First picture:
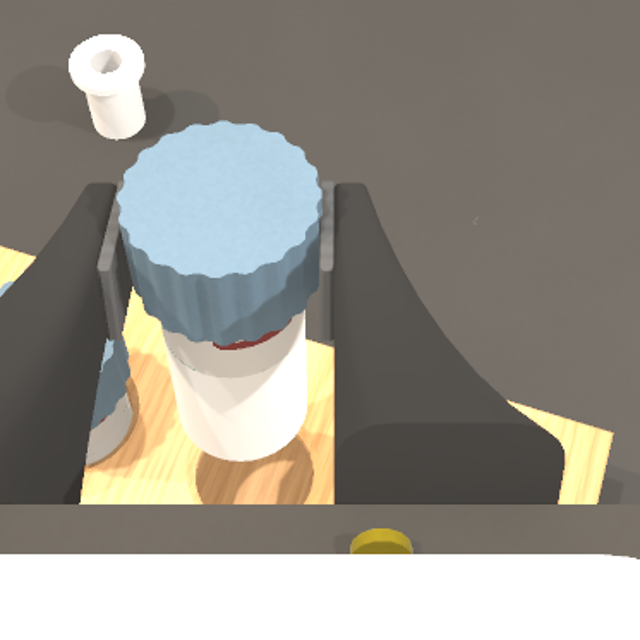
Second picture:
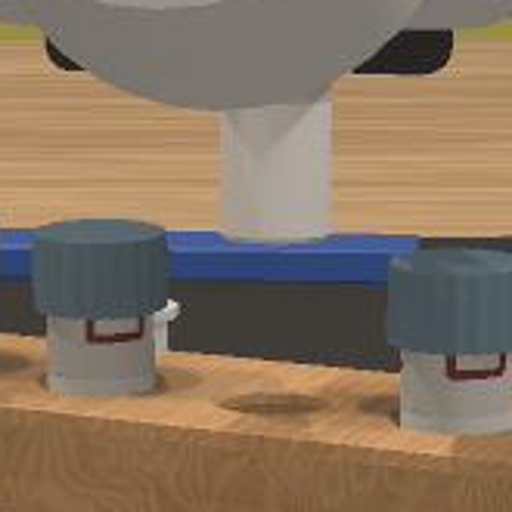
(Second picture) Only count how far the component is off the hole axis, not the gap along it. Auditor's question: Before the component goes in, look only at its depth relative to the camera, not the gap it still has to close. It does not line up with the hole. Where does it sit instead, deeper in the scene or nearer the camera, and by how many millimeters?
Nearer the camera, 2 mm
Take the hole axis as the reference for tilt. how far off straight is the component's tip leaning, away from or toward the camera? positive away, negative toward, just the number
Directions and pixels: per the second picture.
-4°
